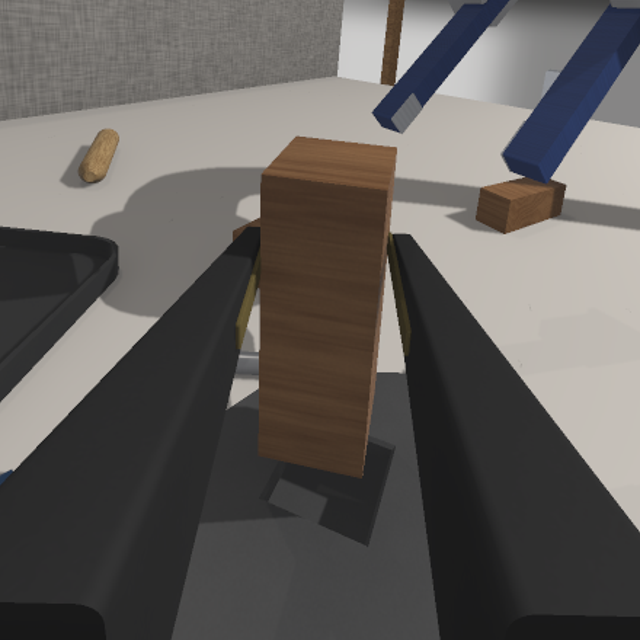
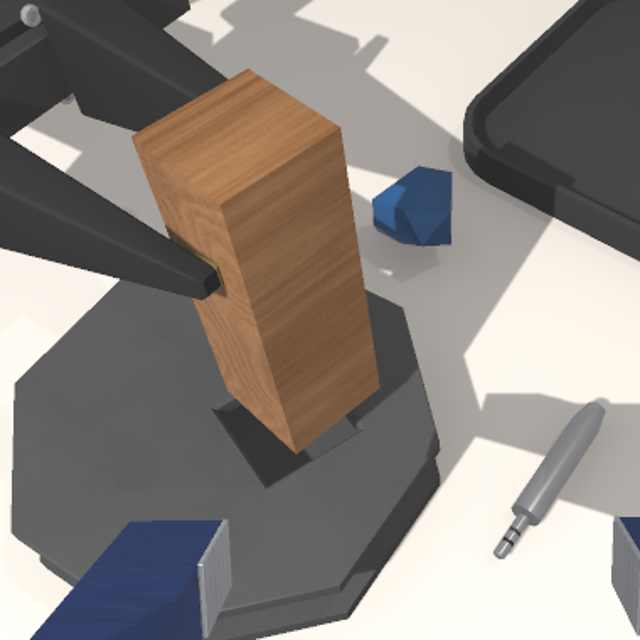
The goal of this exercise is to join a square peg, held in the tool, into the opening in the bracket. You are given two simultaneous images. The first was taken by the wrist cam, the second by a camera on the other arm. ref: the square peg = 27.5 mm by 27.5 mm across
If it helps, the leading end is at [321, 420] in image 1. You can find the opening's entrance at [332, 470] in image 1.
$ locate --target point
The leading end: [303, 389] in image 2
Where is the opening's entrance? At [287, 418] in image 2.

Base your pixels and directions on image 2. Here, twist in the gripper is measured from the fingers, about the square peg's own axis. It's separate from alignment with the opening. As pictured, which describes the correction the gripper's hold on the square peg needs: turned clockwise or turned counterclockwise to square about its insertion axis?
It needs to be turned counterclockwise.

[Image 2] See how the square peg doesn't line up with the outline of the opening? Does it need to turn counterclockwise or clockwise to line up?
clockwise

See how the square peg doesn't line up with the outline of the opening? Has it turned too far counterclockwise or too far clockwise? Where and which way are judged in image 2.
counterclockwise

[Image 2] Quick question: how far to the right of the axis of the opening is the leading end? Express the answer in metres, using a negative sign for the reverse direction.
0.0060

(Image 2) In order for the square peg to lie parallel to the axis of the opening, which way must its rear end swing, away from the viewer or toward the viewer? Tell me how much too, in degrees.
4° toward

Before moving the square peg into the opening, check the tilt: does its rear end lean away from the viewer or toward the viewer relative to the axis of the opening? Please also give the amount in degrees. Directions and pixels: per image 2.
4° away
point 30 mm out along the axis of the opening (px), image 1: [341, 379]
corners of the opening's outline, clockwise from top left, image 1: [306, 415], [392, 447], [365, 542], [263, 496]
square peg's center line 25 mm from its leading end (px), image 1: [325, 348]
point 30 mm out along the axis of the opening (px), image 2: [268, 353]
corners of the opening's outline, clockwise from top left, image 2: [215, 408], [304, 356], [360, 428], [267, 484]
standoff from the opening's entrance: 0.0123 m
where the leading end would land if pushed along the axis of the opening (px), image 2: [309, 414]
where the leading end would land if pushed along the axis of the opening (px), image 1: [317, 455]

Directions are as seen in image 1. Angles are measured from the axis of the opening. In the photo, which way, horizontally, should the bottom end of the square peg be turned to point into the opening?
Left

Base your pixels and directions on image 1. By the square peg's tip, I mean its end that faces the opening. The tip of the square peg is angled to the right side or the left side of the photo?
It is angled to the right side.
